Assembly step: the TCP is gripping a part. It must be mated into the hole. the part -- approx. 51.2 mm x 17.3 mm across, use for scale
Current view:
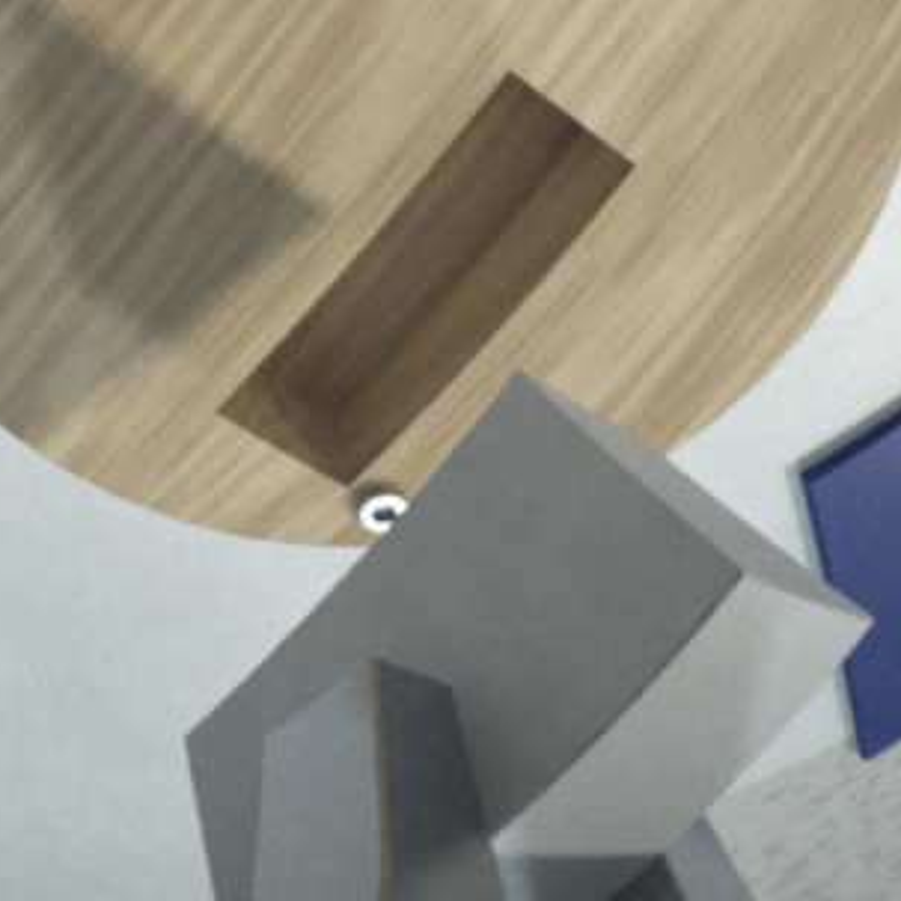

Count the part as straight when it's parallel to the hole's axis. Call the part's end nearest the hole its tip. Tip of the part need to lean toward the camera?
Yes
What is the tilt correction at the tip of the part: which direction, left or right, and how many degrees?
Right, 10°
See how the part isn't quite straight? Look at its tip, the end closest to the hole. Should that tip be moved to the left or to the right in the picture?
Right
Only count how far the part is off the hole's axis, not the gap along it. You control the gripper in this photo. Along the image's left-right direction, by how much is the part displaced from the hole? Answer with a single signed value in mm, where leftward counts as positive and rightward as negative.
+11 mm
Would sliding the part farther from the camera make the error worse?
Yes
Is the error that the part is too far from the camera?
Yes
